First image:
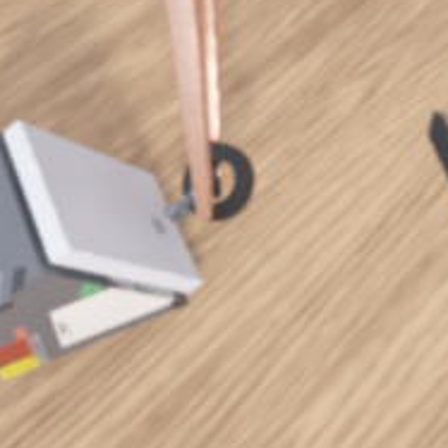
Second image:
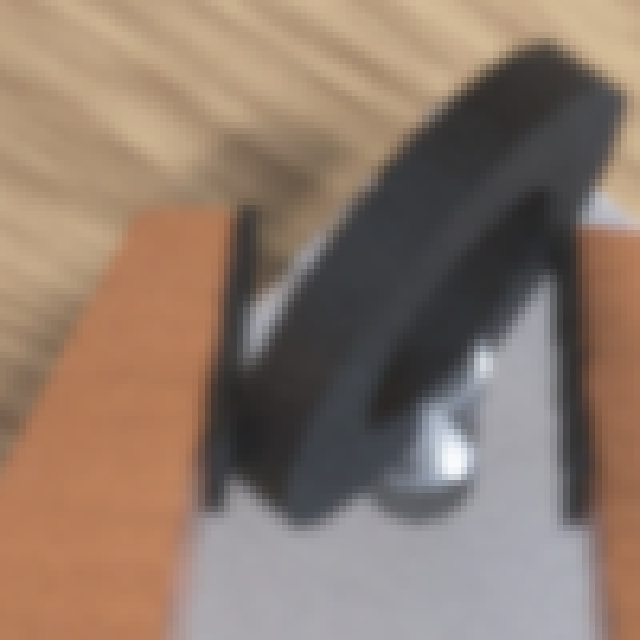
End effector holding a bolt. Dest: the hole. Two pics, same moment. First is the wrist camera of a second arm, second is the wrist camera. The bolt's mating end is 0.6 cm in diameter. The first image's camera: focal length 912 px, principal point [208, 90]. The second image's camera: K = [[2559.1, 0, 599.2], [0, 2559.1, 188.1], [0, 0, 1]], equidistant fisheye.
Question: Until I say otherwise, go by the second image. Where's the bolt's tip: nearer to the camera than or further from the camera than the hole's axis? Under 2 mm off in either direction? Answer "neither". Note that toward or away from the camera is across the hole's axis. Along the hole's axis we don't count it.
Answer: neither
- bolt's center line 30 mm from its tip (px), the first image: [244, 162]
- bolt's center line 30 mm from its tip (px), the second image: [435, 184]
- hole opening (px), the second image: [417, 466]
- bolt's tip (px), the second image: [419, 435]
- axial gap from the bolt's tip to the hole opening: 4.8 mm

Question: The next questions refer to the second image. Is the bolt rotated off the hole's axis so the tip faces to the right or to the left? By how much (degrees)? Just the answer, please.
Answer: 0°
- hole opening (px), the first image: [158, 225]
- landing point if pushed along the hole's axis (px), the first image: [158, 225]

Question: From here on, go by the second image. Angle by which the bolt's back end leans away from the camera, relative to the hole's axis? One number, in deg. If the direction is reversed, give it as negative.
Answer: 0
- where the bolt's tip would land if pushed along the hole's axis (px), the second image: [417, 466]
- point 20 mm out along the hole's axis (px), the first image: [207, 190]
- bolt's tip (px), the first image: [170, 217]
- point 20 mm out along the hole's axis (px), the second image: [426, 322]
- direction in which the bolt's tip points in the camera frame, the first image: [-0.76, 0.59, 0.26]
